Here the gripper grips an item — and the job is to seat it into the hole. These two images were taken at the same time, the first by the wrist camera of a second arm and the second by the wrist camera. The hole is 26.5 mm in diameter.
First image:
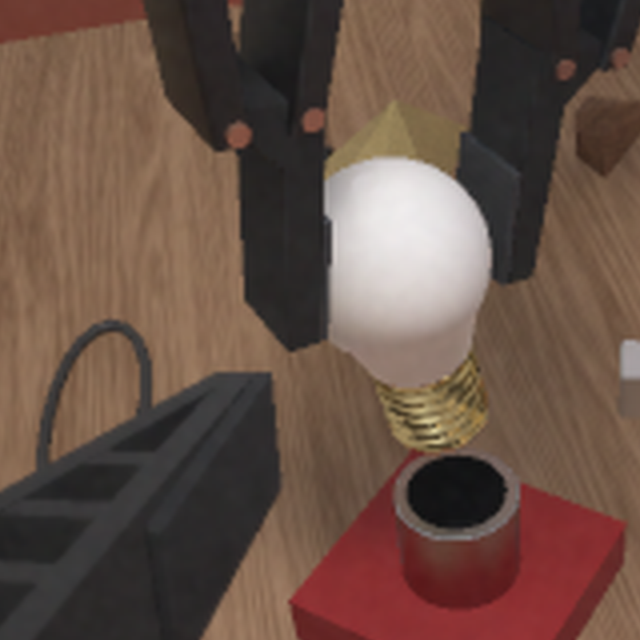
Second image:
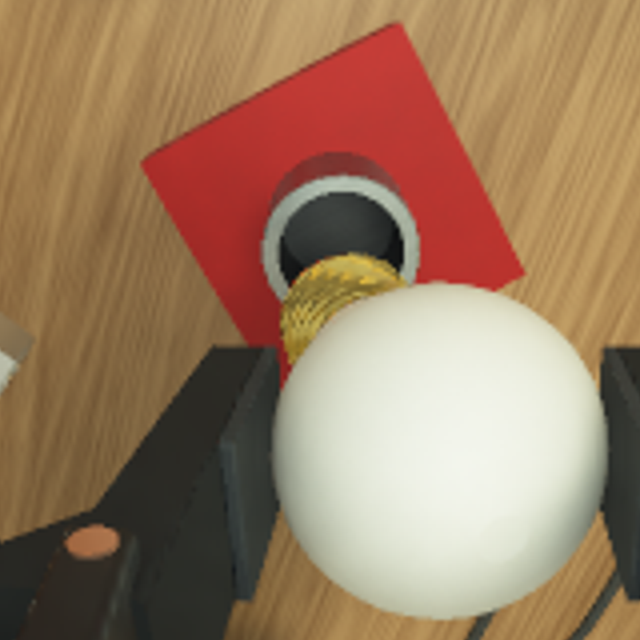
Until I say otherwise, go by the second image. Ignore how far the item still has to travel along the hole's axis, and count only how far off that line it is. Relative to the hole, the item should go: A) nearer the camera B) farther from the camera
A
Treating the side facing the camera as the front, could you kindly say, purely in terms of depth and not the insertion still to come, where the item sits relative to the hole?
Behind it
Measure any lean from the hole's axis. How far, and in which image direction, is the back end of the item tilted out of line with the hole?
11° to the right
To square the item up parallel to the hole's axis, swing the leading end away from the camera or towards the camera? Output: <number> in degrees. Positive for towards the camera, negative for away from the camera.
-1
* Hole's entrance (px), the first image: (456, 491)
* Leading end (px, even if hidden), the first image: (440, 416)
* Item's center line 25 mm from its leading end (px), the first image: (418, 349)
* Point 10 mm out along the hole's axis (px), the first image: (454, 464)
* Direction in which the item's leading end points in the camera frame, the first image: [0.12, 0.69, 0.72]
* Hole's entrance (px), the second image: (341, 253)
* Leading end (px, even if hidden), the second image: (345, 317)
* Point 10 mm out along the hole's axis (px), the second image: (343, 267)
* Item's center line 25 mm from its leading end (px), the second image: (381, 368)
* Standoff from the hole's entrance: 22.4 mm
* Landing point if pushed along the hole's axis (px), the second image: (340, 281)
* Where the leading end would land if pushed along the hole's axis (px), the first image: (444, 477)
